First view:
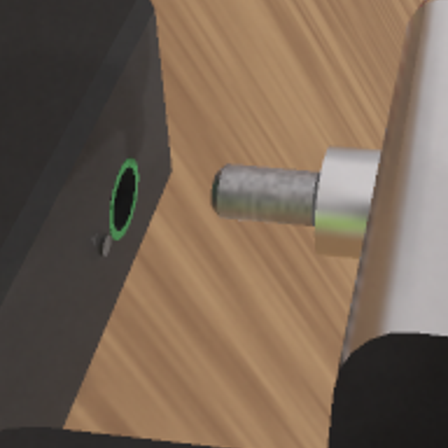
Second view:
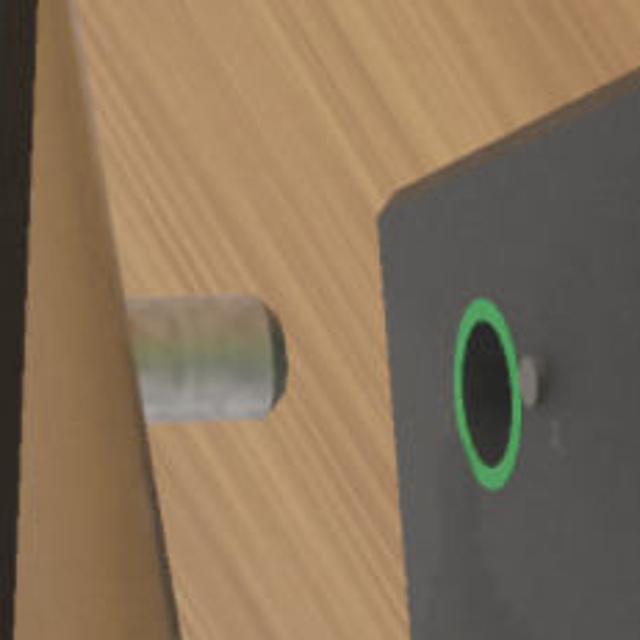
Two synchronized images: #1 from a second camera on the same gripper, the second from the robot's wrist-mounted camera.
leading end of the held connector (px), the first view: (216, 190)
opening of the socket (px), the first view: (123, 198)
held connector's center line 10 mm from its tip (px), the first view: (315, 198)
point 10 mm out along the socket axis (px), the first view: (227, 211)
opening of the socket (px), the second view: (487, 393)
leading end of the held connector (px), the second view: (275, 355)
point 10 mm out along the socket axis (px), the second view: (250, 393)
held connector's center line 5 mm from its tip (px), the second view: (162, 359)
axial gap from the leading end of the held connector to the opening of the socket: 8 mm
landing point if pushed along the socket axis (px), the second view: (449, 355)
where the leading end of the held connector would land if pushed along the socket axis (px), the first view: (140, 180)
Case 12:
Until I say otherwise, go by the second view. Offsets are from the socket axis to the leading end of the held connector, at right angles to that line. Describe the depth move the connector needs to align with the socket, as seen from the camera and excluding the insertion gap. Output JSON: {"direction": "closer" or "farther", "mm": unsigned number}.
{"direction": "closer", "mm": 5}
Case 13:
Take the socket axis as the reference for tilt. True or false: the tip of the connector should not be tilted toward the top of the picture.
True
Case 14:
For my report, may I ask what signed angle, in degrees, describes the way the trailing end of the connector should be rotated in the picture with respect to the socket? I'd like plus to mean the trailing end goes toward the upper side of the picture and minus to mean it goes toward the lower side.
+2°
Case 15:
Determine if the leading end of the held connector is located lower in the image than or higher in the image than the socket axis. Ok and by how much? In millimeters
higher, 2 mm
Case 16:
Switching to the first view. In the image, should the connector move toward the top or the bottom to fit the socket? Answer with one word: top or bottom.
bottom
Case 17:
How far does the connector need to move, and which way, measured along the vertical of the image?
2 mm toward the bottom
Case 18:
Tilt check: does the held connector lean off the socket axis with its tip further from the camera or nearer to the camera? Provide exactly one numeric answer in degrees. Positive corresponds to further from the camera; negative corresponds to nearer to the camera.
+1
